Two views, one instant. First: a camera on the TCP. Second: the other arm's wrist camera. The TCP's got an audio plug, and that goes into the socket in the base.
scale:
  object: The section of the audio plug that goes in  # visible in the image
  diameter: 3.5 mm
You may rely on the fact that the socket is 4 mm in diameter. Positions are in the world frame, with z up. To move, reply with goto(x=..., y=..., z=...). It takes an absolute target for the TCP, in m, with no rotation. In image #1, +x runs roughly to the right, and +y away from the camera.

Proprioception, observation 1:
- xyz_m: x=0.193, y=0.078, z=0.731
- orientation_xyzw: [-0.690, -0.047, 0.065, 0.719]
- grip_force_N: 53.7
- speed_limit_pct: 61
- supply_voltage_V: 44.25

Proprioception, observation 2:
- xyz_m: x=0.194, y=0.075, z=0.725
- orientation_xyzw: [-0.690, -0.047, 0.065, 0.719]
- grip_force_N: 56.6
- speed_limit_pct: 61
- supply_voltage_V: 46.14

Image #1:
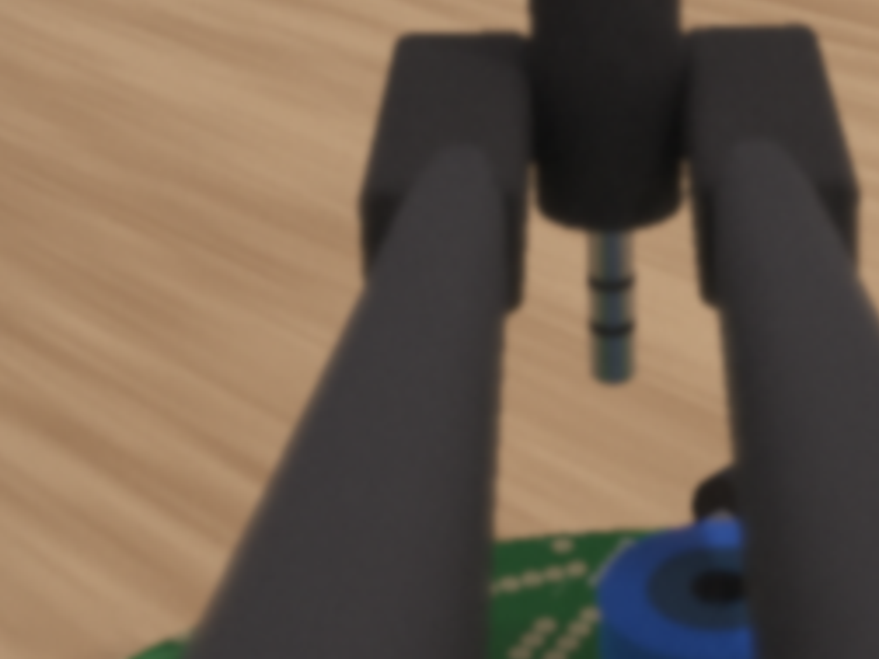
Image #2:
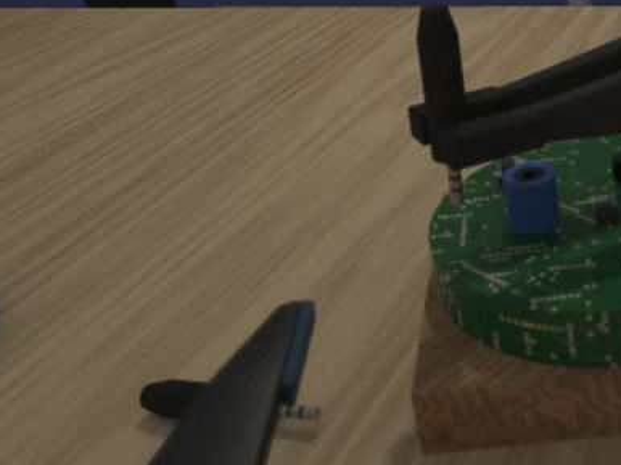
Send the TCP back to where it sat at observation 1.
goto(x=0.193, y=0.078, z=0.731)

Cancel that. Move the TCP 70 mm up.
goto(x=0.194, y=0.075, z=0.795)
